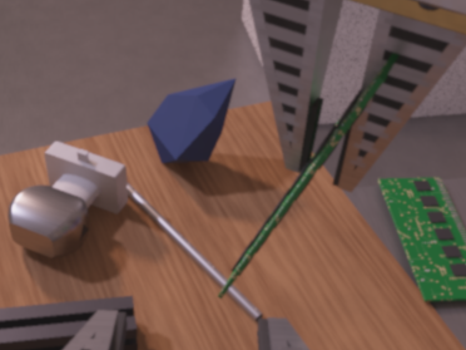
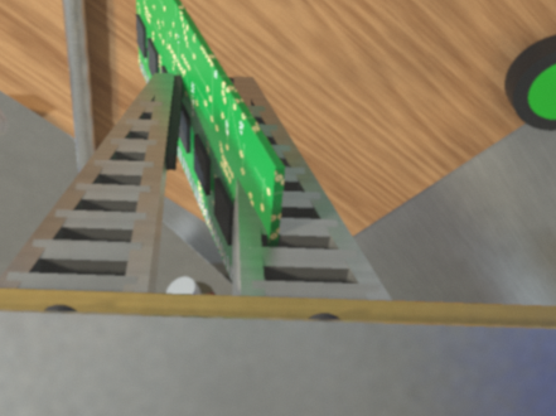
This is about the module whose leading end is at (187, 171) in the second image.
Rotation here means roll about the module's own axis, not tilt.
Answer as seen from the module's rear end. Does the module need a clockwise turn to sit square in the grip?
Yes
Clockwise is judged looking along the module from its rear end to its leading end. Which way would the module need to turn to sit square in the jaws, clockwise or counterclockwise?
Clockwise
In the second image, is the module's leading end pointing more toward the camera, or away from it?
Away
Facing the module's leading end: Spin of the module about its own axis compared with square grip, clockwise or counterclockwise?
Clockwise
